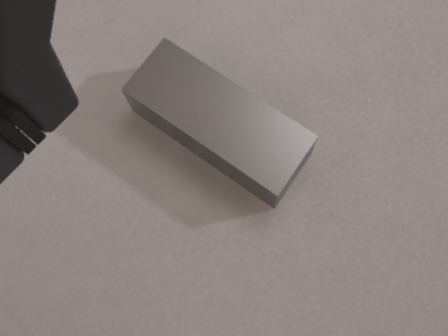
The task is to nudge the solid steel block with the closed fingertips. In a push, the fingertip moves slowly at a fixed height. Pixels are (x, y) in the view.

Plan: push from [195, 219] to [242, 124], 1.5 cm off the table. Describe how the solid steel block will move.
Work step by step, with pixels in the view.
In the view, it goes mostly up.
The center of mass is at [219, 122]. Projected to the push's height, it's at [218, 118].
The push's line passes right of the center of mass.
Pushing up, right of the center of mass, turns it counterclockwise.
Answer: It slides, and turns counterclockwise by about 40° (seen from above).
